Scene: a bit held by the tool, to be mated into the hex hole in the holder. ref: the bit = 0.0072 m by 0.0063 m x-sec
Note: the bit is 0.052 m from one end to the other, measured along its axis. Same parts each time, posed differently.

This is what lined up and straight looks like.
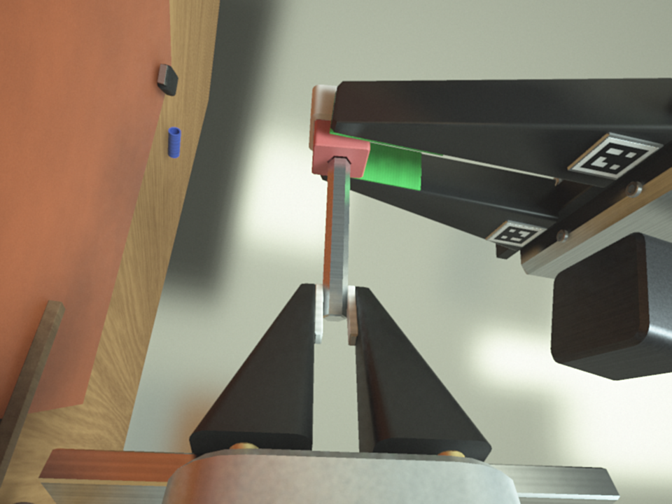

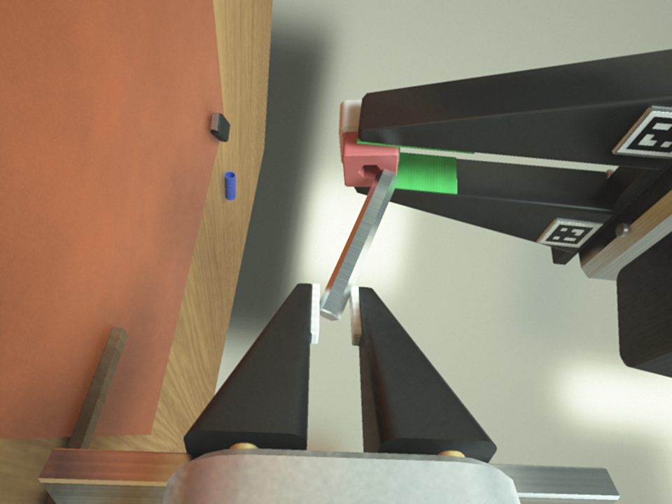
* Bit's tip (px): (388, 175)
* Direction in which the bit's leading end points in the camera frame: [0.38, -0.83, 0.42]
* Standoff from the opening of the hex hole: 1.5 mm

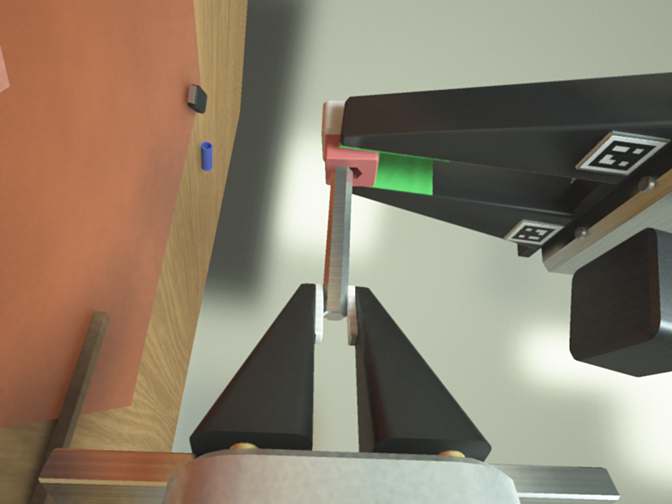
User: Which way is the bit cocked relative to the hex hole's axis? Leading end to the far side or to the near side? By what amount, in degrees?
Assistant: 6.1 degrees to the far side
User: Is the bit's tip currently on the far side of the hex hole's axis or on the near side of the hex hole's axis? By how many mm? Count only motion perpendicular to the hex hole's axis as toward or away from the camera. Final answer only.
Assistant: 3.0 mm to the near side
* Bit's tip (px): (342, 171)
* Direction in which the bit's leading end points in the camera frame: [0.05, -0.87, 0.49]
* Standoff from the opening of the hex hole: 1.3 mm

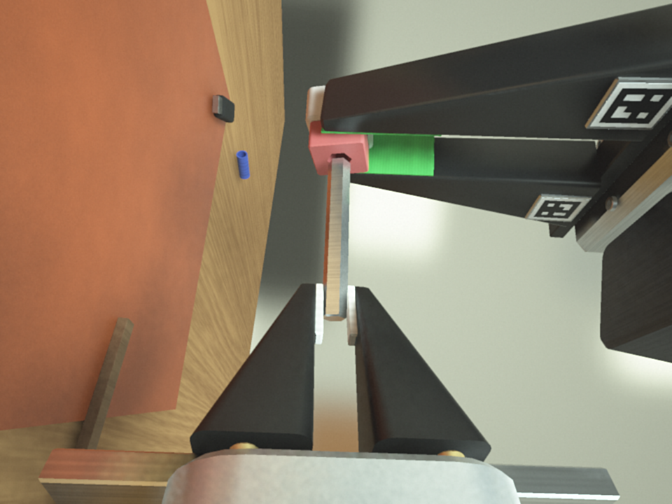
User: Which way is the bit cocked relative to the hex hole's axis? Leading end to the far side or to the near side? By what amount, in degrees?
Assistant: 0.1 degrees to the near side
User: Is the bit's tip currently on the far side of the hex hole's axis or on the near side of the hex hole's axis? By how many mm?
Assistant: 0.0 mm
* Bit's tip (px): (339, 163)
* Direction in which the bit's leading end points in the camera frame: [0.03, -0.92, 0.40]
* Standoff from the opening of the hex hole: 1.2 mm

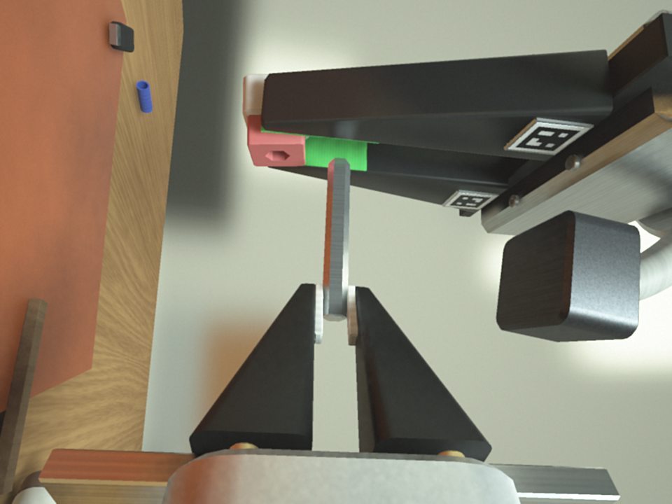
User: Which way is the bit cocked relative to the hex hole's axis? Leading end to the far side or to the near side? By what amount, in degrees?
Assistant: 10.4 degrees to the far side
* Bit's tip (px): (339, 163)
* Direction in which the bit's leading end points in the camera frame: [0.03, -0.92, 0.40]
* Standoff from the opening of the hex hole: 2.8 mm

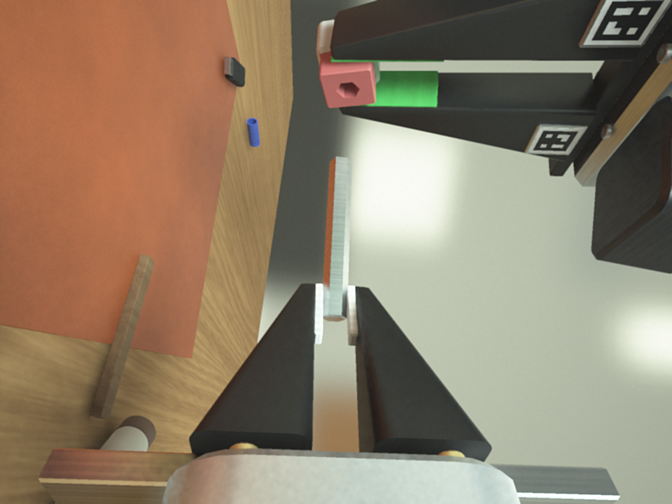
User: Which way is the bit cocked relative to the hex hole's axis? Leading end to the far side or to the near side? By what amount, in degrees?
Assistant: 0.7 degrees to the far side
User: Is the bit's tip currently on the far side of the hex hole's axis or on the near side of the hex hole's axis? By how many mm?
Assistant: 0.7 mm to the far side
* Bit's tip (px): (340, 161)
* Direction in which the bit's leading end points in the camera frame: [0.05, -0.92, 0.38]
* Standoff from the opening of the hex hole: 29.0 mm

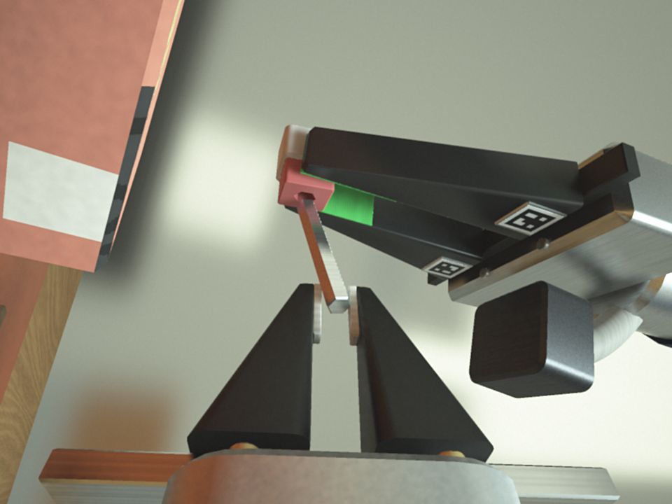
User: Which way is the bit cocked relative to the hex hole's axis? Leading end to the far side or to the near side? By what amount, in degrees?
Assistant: 29.2 degrees to the far side
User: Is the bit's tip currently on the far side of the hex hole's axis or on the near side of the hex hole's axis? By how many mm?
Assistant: 2.7 mm to the far side
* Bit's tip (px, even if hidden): (305, 206)
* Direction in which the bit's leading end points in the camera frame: [-0.22, -0.61, 0.76]
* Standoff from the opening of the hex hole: 2.1 mm

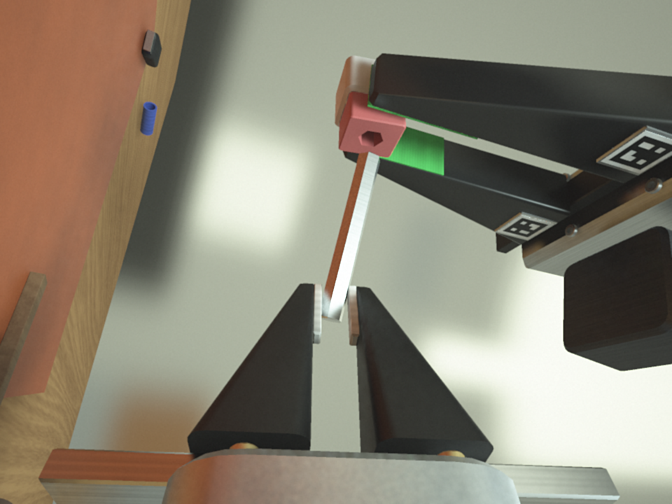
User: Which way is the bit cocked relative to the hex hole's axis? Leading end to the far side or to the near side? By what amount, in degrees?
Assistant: 7.7 degrees to the near side
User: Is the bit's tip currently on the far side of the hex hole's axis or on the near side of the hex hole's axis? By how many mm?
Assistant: 1.3 mm to the far side
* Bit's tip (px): (369, 156)
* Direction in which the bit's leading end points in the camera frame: [0.24, -0.94, 0.25]
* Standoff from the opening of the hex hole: 5.7 mm
